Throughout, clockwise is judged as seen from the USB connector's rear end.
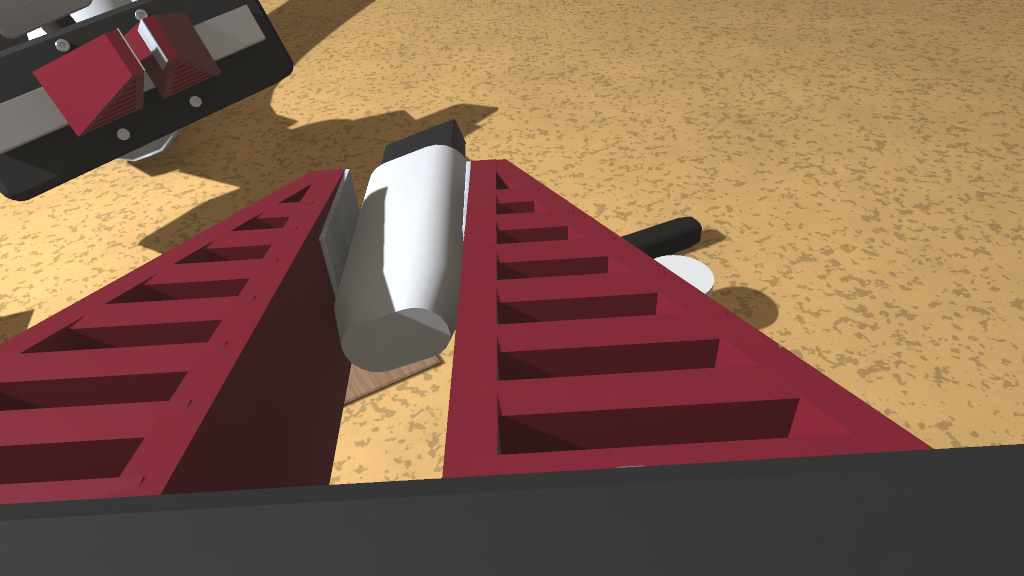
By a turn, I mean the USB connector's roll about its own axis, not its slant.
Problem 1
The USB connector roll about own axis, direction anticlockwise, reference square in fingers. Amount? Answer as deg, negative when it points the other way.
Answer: 18.0
